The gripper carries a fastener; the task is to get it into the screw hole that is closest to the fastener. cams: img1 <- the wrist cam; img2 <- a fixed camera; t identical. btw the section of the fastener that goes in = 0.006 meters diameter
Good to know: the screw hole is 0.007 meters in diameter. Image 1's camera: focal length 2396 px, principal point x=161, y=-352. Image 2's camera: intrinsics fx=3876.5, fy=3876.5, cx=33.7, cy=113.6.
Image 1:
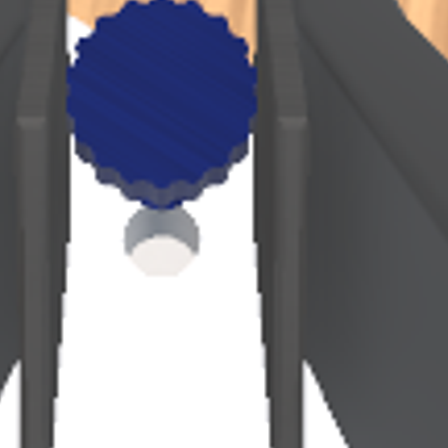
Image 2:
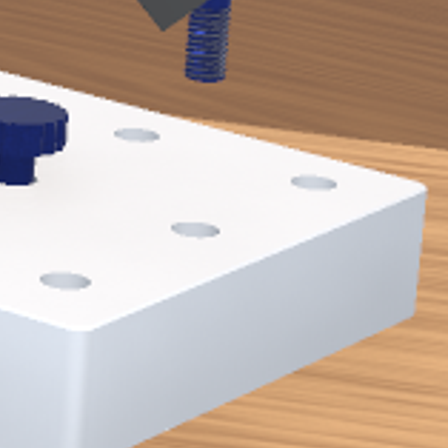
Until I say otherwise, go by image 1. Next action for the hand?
It's lined up and straight, so slide it straight in.
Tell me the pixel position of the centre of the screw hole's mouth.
x=161, y=239
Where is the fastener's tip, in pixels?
x=162, y=175
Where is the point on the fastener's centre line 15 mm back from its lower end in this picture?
x=161, y=122
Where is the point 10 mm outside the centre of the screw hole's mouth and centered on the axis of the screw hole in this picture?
x=161, y=210
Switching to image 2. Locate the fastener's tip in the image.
x=204, y=77
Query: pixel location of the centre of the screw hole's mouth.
x=195, y=229
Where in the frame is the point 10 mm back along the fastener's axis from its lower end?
x=210, y=7
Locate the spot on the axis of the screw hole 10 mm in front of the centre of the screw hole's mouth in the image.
x=200, y=162
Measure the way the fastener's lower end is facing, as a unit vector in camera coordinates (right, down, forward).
[-0.06, 0.96, 0.28]
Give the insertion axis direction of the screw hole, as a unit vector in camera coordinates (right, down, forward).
[-0.07, 0.96, 0.29]
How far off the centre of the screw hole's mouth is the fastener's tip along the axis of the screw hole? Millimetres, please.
22.4 mm
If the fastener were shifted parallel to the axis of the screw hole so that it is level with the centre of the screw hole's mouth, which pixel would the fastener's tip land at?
x=191, y=229
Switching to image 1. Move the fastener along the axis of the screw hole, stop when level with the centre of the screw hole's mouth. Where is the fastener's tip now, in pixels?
x=162, y=244
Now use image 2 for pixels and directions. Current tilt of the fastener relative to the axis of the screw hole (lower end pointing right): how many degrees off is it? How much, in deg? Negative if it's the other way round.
0
